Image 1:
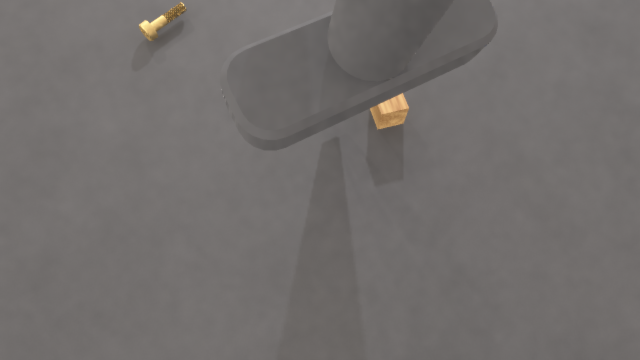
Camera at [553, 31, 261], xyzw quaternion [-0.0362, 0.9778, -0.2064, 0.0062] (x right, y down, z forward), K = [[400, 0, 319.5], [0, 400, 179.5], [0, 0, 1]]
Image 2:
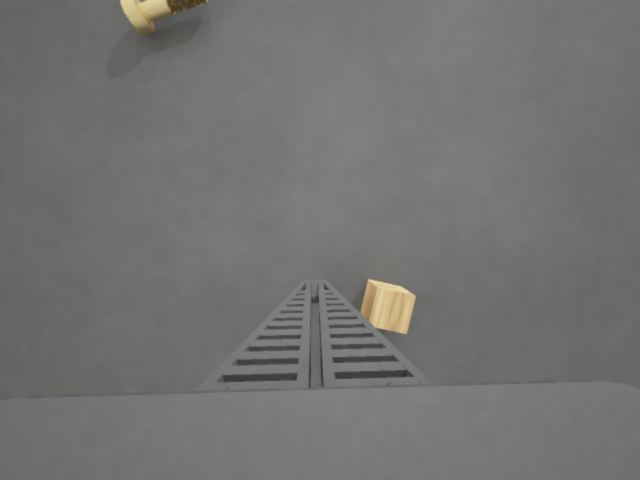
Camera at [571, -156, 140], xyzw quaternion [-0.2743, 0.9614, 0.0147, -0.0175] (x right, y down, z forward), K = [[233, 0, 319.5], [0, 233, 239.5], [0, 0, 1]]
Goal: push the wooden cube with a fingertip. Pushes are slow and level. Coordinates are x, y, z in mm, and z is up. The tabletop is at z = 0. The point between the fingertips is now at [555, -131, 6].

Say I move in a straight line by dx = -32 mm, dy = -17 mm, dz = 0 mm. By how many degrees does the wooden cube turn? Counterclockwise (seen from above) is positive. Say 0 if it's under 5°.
-28

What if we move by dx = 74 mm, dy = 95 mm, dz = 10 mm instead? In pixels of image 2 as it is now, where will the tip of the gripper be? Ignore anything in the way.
[100, 365]

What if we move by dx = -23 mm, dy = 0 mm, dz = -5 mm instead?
[347, 300]
